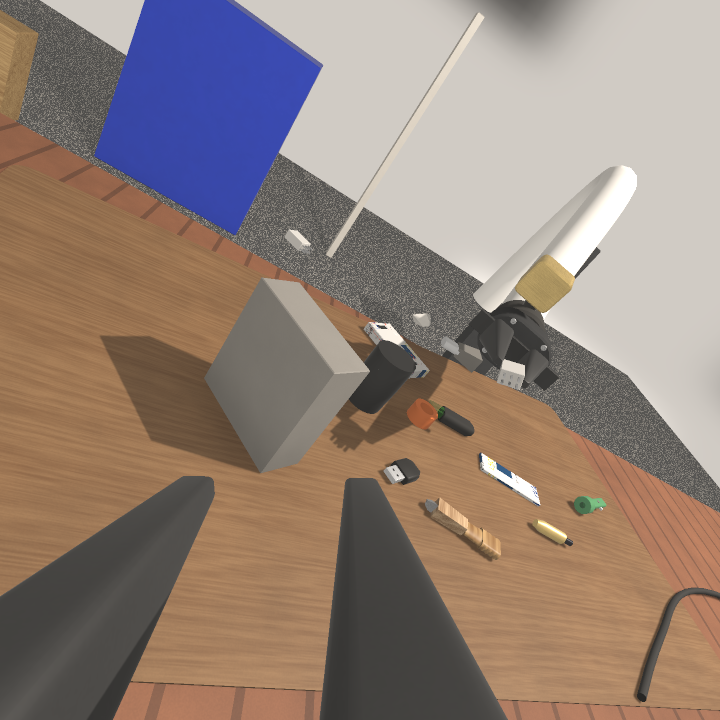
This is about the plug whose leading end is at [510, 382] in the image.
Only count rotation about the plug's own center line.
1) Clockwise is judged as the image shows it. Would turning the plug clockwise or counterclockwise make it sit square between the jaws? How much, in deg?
Clockwise, 26 degrees
